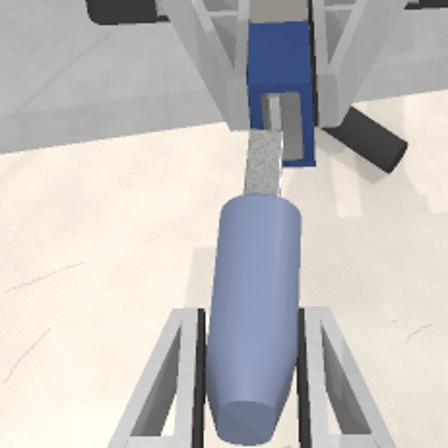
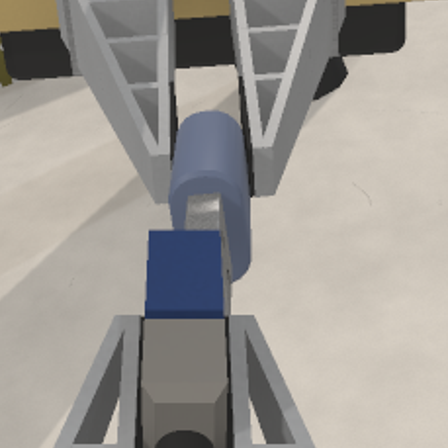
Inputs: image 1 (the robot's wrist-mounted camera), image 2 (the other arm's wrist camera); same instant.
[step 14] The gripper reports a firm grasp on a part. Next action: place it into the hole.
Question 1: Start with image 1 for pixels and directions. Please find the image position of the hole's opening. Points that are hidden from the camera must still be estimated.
(282, 127)
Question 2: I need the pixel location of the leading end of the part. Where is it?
(263, 156)
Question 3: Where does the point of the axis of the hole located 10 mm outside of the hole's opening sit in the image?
(283, 182)
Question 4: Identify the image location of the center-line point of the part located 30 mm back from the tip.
(249, 369)
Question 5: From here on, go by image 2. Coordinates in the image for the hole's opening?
(184, 282)
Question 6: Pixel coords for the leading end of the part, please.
(207, 285)
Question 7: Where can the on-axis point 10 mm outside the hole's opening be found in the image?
(184, 228)
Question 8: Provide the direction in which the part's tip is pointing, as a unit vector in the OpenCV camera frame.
[-0.06, 0.33, -0.94]
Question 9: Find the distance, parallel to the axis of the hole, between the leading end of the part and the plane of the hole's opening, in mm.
2.6 mm
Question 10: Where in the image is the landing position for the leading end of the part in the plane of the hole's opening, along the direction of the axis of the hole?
(207, 300)
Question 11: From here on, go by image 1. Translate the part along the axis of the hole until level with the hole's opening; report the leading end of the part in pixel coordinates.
(263, 143)
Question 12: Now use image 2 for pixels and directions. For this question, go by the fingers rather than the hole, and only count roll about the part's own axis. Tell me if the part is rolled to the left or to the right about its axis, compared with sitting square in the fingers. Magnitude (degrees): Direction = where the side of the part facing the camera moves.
left, 4°
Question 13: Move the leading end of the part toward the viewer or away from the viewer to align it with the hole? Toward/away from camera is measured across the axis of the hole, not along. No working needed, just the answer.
toward
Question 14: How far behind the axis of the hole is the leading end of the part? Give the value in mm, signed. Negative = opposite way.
+2.9
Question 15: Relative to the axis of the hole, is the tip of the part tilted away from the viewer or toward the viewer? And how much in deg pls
toward, 6°
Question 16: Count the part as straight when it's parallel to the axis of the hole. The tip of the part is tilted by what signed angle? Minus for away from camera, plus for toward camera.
+6°
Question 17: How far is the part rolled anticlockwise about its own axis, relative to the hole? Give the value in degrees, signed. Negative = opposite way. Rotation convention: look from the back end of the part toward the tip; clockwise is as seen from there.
-8
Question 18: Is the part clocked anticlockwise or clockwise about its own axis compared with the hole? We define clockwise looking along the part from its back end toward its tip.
clockwise
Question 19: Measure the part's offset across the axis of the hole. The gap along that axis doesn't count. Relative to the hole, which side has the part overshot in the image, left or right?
Right
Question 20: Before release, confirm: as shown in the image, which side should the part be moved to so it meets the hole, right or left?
Left
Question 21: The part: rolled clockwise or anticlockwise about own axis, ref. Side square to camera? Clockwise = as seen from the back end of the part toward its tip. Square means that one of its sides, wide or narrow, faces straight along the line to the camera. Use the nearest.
clockwise
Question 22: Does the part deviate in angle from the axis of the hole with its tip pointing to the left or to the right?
left
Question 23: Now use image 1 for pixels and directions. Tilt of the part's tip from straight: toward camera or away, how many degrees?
Toward, 7°
